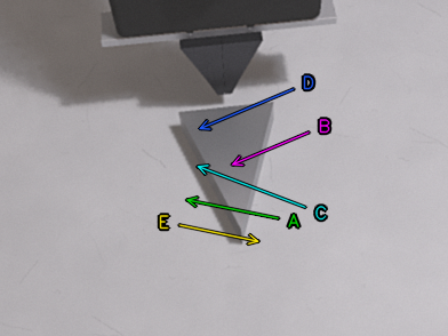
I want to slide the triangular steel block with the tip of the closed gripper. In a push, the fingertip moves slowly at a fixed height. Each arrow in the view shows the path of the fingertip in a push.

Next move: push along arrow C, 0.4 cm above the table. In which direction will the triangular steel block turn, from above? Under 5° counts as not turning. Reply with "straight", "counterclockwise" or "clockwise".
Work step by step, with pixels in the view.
The push goes from (305, 207) to (198, 166).
In the view, it goes mostly left.
The center of mass is at (231, 153). Projected to the push's height, it's at (232, 158).
The push's line passes below the center of mass.
Pushing left, below the center of mass, turns it clockwise.
Answer: clockwise
